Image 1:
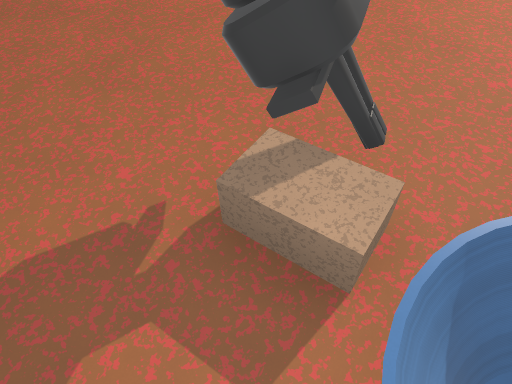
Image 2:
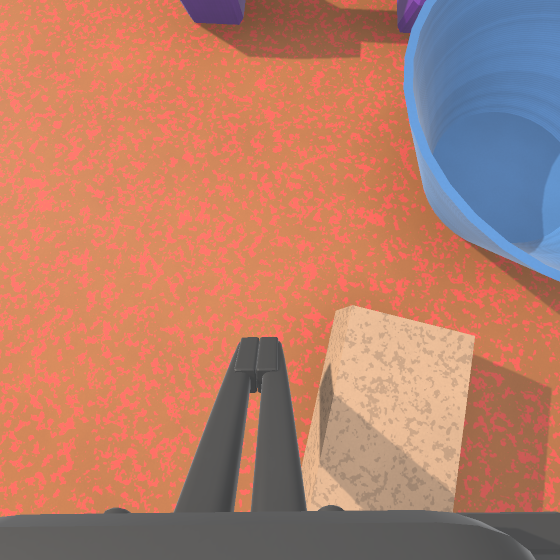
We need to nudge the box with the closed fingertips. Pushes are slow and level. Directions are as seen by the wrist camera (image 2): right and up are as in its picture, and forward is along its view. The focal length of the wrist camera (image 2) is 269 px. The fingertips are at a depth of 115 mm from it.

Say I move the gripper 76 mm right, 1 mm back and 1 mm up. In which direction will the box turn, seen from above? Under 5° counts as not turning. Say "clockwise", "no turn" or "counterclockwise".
clockwise

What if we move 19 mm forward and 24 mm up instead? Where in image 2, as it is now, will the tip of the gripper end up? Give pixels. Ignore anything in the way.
(263, 289)

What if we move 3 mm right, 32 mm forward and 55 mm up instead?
(270, 231)
